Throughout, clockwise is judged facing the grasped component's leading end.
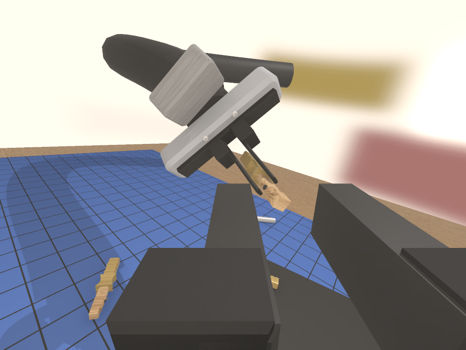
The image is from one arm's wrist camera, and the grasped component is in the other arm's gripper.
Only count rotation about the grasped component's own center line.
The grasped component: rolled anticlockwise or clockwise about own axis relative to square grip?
Anticlockwise

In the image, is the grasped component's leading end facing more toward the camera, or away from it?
Toward
